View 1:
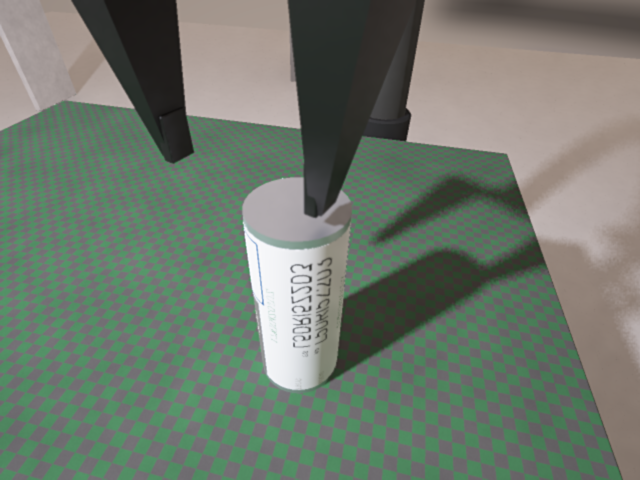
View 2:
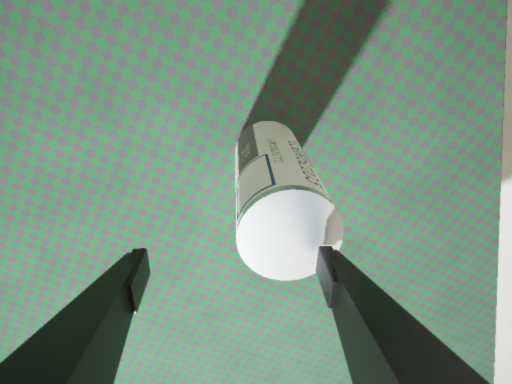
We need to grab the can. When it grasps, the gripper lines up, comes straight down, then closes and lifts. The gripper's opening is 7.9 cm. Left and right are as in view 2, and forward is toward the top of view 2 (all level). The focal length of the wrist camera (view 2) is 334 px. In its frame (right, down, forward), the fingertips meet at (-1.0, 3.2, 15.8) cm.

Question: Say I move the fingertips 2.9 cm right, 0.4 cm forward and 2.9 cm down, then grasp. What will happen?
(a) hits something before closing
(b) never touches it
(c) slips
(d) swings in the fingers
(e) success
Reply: e

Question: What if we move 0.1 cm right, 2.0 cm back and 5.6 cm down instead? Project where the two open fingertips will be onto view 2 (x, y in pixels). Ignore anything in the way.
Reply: (175, 231) and (297, 230)

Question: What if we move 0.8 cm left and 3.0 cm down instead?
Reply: (146, 227) and (290, 226)

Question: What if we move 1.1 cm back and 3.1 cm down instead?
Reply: (164, 242) and (303, 240)

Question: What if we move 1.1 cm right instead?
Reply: (173, 260) and (340, 257)
